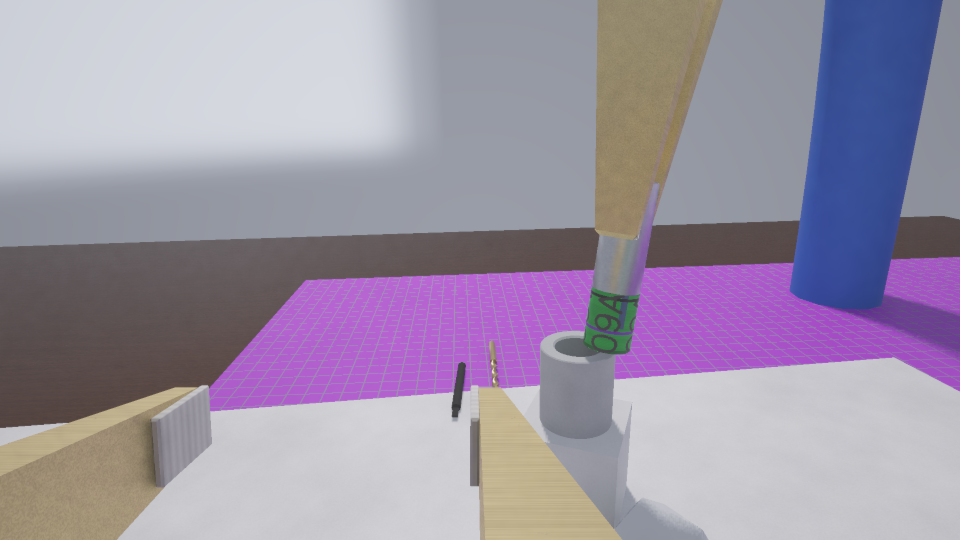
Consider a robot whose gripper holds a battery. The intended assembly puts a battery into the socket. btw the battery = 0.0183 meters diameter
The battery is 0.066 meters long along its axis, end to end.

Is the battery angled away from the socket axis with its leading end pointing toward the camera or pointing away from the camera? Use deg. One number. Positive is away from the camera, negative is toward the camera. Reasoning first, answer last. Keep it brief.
Leading end at [606, 346]
30 mm back along its center line: [618, 272]
If it were straight, that would be at [609, 273]
The difference has a component of 2.9 px away from the camera
At about 0.79 px/mm, that's 2.9 / 0.79 = 3.7 mm
Its top leans asin(3.7 / 30) = 7° that way, so its leading end points toward the camera
Final answer: -7
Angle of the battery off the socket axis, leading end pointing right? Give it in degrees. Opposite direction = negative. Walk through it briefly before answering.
Leading end at [606, 346]
30 mm back along its center line: [618, 272]
If it were straight, that would be at [609, 273]
The difference has a component of 9.0 px right
At about 2.72 px/mm, that's 9.0 / 2.72 = 3.3 mm
Its top leans asin(3.3 / 30) = 6° that way, so its leading end points left
Final answer: -6
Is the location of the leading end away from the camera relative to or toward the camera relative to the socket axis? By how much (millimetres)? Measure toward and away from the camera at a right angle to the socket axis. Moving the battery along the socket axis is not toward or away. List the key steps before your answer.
Leading end at [606, 346], socket at [577, 345]
Gap along the axis ≈ 3.4 mm
Pushed straight in, it lands at [605, 354]
Its miss has a component of 6.7 px toward the camera
Scale that way ≈ 1.08 px/mm
Offset = 6.7 / 1.08 = 6.2 mm
Final answer: Toward, 6.2 mm
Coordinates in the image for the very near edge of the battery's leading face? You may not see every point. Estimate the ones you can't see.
[606, 354]
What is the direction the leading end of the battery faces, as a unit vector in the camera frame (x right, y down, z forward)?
[-0.11, 0.97, 0.20]
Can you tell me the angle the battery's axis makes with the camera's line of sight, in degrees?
72 degrees
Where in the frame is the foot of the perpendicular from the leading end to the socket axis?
[577, 338]
